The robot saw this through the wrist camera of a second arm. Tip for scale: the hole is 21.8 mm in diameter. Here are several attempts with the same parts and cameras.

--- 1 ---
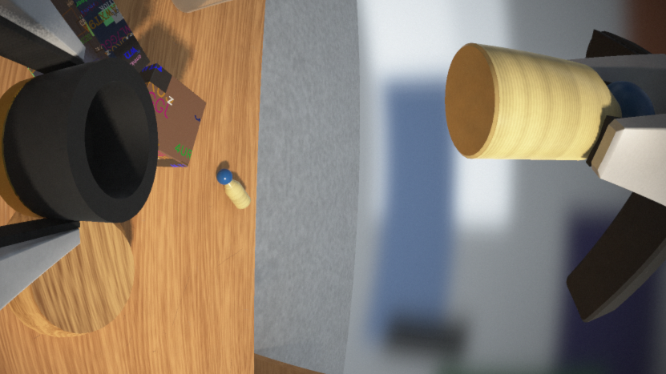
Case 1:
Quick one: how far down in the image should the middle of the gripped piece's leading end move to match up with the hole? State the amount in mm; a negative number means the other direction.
5.3
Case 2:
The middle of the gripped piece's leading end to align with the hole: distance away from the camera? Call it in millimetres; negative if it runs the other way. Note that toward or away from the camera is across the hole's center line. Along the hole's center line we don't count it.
0.9
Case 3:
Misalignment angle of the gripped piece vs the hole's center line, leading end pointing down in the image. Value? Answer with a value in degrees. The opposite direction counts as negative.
0
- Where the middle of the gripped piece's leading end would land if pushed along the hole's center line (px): (116, 111)
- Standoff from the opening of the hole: 60.3 mm

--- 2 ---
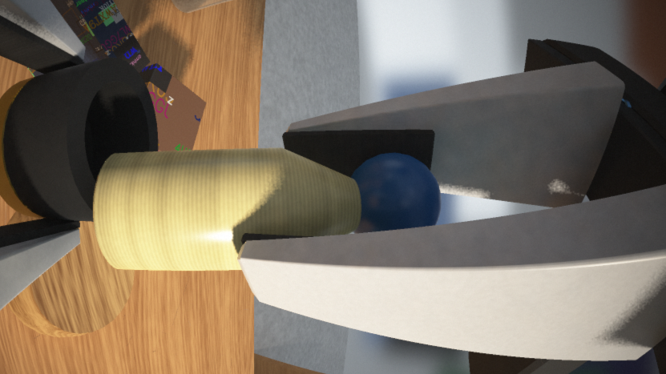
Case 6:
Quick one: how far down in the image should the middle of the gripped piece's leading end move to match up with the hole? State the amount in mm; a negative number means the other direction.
-12.5
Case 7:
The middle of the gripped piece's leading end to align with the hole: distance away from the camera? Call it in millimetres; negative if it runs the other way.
4.6
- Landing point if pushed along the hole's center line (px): (108, 210)
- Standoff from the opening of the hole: 1.9 mm

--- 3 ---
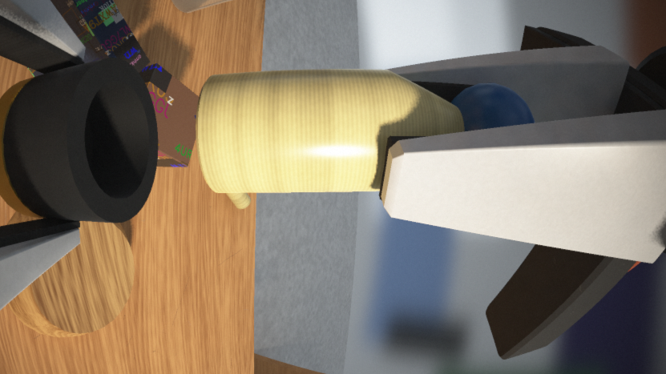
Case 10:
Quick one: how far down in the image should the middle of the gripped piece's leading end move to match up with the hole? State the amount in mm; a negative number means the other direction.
0.0
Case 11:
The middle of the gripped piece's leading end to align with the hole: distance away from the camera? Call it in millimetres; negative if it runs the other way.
0.0
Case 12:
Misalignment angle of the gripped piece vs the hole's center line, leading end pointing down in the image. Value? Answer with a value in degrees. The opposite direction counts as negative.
0
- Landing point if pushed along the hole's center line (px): (121, 139)
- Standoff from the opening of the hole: 18.4 mm

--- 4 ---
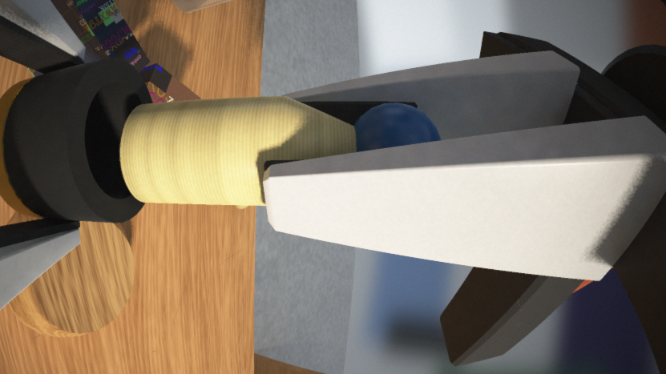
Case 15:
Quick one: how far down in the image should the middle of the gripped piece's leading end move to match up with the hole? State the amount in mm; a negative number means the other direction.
-2.9
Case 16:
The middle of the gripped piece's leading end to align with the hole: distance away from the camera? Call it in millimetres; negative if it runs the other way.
-5.9
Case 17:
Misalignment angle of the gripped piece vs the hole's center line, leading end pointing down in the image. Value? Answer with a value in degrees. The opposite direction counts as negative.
-1
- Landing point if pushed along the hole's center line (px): (138, 153)
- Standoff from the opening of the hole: 1.8 mm

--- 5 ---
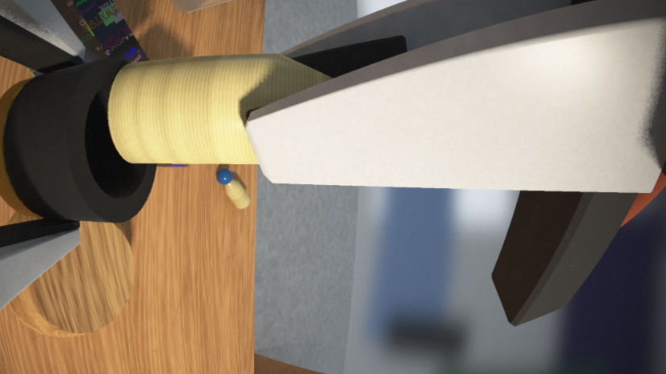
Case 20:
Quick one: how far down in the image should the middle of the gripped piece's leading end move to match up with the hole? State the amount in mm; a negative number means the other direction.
4.8
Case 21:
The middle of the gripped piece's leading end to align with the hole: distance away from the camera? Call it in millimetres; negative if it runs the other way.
-4.0
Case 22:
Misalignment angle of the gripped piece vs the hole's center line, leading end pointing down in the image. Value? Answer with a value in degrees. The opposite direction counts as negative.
-2
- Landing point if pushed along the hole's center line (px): (131, 113)
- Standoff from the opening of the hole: 0.6 mm
